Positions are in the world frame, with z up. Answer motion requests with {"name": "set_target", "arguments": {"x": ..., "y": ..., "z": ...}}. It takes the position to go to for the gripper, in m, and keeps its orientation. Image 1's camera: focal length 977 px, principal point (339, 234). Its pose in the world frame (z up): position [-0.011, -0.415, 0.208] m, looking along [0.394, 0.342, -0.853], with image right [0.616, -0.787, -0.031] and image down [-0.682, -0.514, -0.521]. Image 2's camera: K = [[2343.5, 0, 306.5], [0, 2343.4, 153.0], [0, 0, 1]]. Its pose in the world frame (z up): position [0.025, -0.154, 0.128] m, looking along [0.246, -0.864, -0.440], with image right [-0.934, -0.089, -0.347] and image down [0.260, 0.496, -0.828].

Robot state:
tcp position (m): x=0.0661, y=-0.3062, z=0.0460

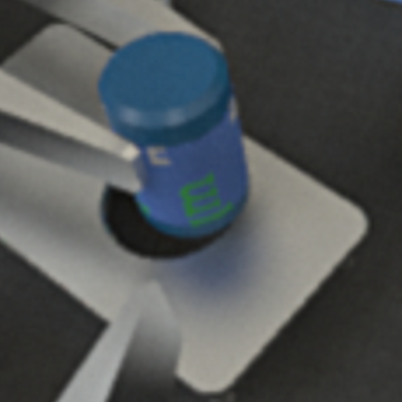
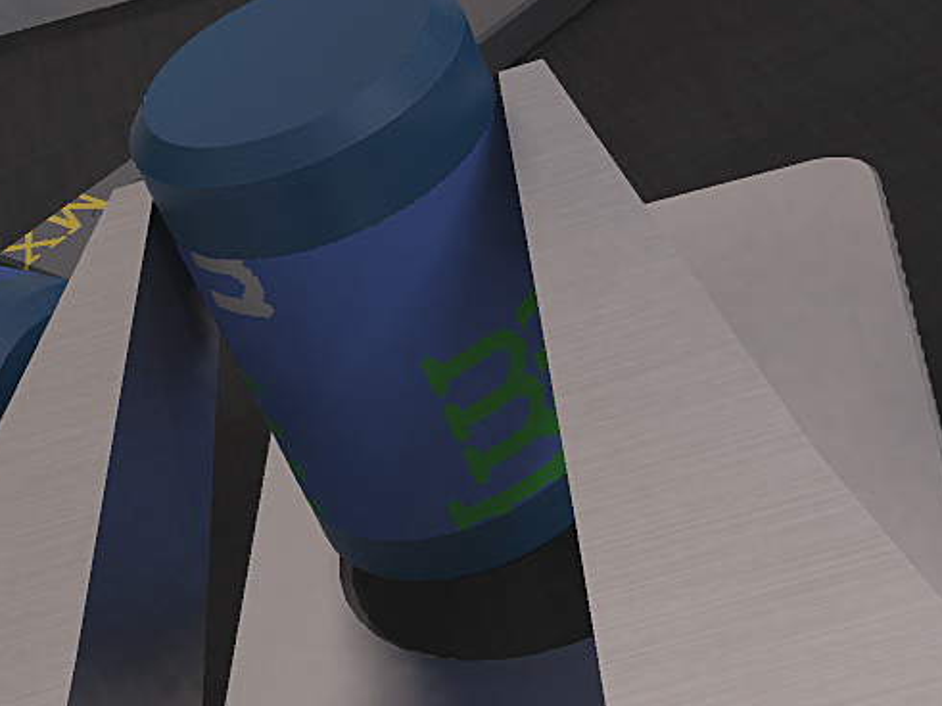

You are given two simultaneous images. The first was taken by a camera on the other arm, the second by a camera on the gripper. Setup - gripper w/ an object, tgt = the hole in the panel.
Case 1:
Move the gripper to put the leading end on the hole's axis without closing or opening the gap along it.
{"name": "set_target", "arguments": {"x": 0.0616, "y": -0.3017, "z": 0.0460}}

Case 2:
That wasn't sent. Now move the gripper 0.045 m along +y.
{"name": "set_target", "arguments": {"x": 0.0661, "y": -0.2612, "z": 0.0460}}
